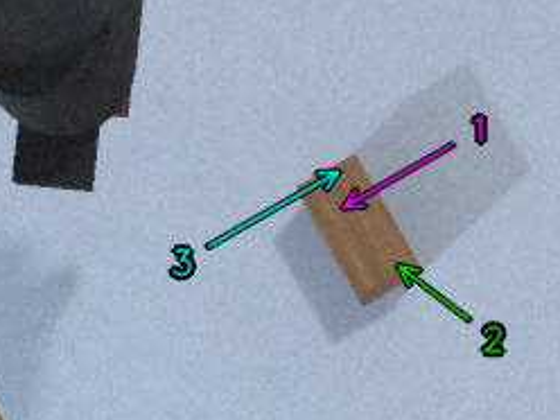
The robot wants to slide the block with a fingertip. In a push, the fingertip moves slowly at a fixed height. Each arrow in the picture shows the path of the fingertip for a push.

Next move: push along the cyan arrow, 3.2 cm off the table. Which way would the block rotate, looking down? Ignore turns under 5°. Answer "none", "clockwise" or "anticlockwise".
clockwise
